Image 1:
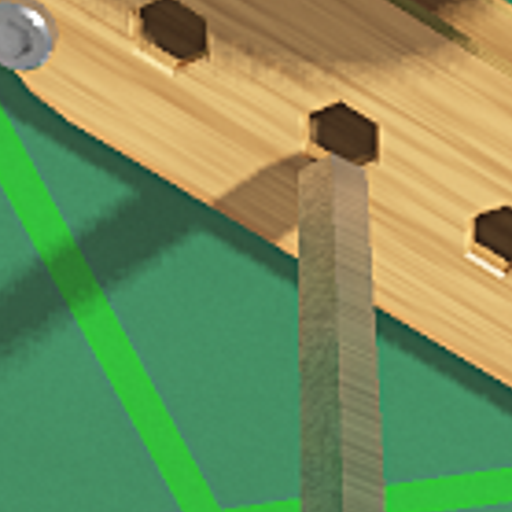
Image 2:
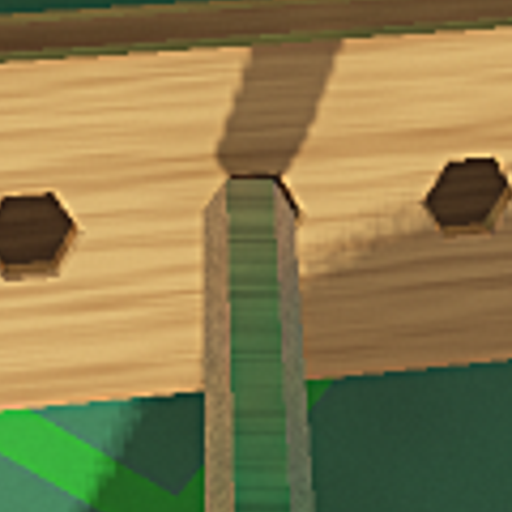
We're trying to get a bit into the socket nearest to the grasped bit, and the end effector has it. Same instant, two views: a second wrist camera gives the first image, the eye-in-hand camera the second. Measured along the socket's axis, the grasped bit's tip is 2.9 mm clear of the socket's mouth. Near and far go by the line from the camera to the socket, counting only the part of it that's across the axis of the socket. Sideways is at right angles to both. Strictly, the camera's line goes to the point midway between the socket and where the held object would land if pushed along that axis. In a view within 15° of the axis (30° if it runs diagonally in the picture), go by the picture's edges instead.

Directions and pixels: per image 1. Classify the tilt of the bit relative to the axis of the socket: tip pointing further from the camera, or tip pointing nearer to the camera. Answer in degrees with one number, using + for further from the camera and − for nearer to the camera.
7
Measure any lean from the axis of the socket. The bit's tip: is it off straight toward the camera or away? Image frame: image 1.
Away, by 7°.
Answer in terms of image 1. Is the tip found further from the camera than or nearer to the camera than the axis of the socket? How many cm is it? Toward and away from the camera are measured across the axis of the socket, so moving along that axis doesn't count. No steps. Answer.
Further, 0.21 cm
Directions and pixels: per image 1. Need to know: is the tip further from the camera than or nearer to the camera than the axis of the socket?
Further
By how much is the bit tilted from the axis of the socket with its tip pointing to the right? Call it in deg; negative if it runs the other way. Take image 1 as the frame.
-13
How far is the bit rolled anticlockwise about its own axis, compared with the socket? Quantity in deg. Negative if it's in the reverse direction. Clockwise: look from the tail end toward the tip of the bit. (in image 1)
0
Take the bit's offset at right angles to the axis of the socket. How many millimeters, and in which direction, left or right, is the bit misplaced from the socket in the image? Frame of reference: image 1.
0.9 mm, right
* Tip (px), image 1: (332, 184)
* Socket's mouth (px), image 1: (339, 140)
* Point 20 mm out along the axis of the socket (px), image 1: (273, 291)
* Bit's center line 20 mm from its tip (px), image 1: (337, 340)
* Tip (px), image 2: (248, 209)
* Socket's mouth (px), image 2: (255, 217)
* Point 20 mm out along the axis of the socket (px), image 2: (331, 347)
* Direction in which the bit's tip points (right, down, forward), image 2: [-0.03, -0.61, 0.79]
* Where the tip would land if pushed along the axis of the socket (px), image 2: (238, 192)
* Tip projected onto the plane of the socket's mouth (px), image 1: (341, 164)
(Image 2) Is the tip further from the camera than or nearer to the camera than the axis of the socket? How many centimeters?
Nearer, 0.22 cm
